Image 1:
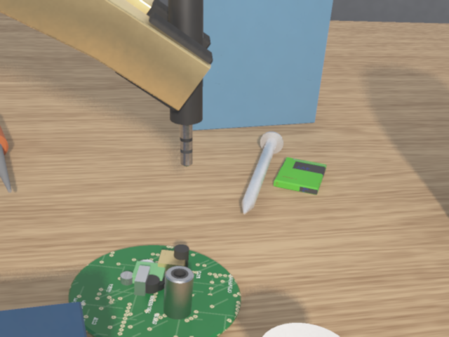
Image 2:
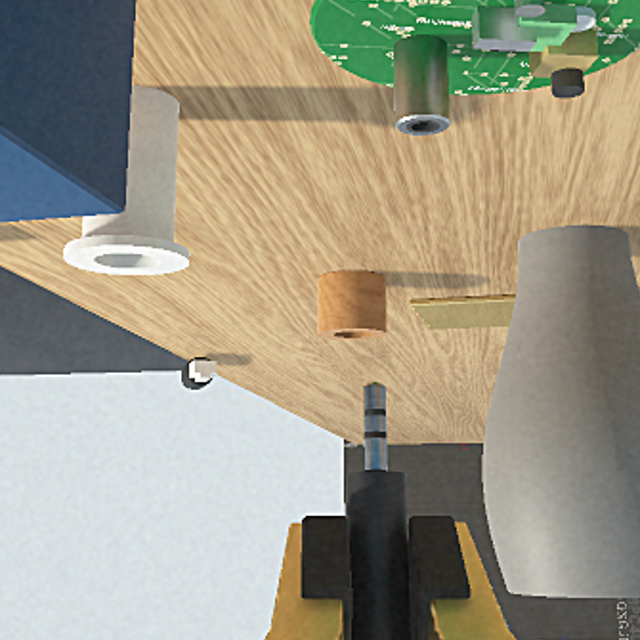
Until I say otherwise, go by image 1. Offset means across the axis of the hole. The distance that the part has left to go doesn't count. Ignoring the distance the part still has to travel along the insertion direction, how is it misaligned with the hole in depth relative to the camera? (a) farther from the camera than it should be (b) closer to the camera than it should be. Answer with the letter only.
b
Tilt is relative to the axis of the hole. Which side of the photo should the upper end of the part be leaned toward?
The right.
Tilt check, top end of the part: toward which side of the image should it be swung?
Right
